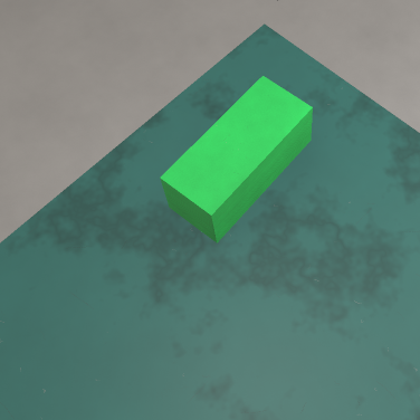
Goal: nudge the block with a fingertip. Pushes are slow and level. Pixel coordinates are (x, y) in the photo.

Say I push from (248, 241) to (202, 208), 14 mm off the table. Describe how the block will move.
It slides, and turns clockwise by about 30° (seen from above).
